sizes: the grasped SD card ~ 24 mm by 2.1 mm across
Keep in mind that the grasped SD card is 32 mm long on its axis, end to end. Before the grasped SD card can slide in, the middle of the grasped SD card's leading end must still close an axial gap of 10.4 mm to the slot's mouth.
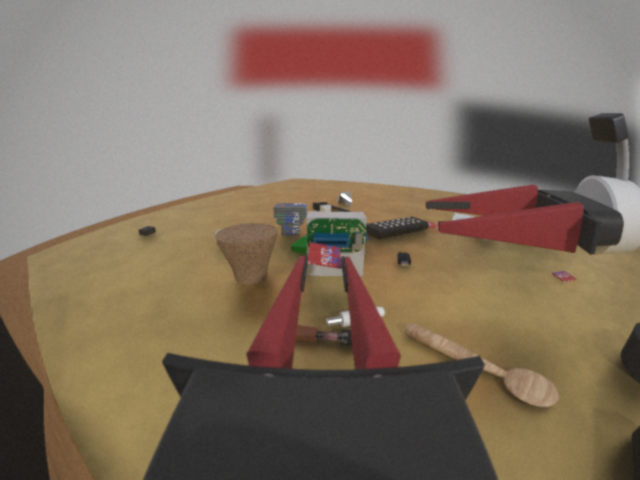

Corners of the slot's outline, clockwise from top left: (316, 241), (346, 241), (346, 245), (316, 245)

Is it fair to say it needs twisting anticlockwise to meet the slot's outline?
Yes

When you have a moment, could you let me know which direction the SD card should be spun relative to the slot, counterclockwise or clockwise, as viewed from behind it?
Counterclockwise
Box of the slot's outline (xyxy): [316, 241, 346, 245]

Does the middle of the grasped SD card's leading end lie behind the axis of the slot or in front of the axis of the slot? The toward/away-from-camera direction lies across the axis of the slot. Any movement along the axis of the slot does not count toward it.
In front

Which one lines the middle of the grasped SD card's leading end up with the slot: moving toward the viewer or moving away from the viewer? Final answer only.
Away

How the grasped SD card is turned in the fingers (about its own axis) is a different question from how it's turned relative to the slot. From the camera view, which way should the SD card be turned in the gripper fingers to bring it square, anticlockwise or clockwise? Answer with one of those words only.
anticlockwise
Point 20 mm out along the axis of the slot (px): (331, 252)
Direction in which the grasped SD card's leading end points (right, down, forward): [0.02, -0.39, 0.92]
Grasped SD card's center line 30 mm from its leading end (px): (324, 263)
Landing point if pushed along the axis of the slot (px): (324, 241)
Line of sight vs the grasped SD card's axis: 24°
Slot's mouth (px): (331, 243)

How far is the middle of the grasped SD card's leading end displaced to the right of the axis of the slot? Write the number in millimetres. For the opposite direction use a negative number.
-5.5

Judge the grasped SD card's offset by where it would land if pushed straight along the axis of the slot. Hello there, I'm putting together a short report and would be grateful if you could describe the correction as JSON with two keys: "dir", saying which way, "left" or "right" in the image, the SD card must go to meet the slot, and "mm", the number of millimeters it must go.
{"dir": "right", "mm": 5.5}
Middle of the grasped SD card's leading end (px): (324, 246)
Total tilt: 3°
